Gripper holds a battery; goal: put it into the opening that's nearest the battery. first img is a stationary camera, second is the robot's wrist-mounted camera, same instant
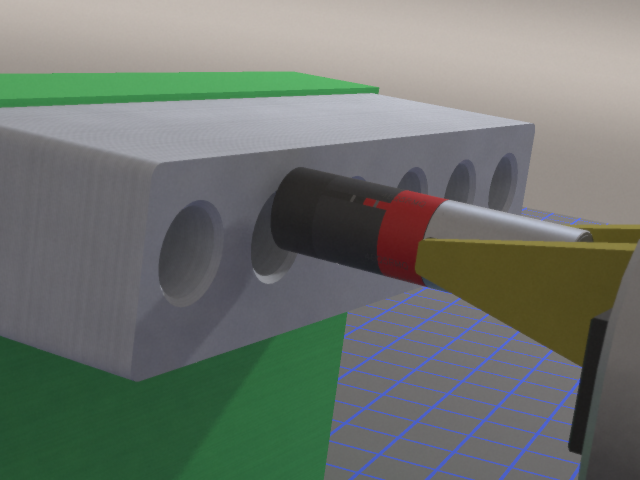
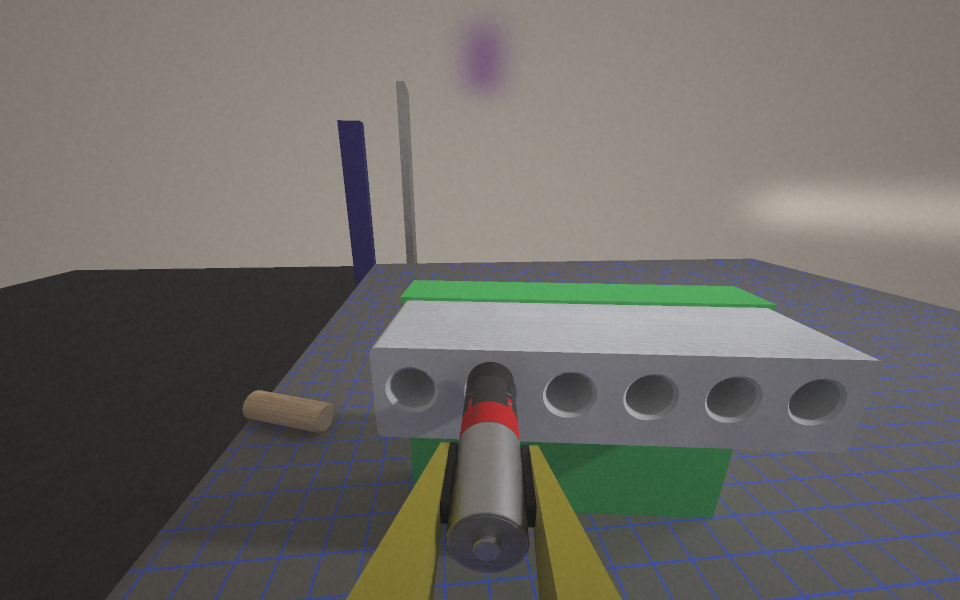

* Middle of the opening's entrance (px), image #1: (278, 235)
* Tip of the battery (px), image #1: (292, 208)
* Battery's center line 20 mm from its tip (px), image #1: (373, 227)
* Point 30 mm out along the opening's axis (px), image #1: (400, 266)
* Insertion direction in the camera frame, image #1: [-0.86, -0.22, 0.47]
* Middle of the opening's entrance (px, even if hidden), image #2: (490, 392)
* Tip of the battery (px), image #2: (490, 382)
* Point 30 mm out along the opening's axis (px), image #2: (488, 445)
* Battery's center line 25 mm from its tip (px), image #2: (489, 423)
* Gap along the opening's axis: 2.5 mm
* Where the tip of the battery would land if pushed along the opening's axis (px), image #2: (490, 378)
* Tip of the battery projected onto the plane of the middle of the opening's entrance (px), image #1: (282, 205)
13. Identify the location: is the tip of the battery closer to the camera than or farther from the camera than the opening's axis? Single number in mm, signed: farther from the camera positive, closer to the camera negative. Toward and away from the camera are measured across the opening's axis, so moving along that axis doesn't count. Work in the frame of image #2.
-6.6
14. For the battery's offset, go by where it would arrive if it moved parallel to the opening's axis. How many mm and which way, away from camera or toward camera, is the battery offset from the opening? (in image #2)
6.6 mm toward the camera.
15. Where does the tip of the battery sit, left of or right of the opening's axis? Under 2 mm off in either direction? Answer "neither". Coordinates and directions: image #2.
neither
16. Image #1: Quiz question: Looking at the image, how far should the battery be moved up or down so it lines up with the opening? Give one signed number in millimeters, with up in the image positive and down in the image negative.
-6.4 mm
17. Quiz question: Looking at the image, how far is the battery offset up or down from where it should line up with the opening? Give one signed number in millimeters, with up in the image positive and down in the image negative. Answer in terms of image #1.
+6.4 mm
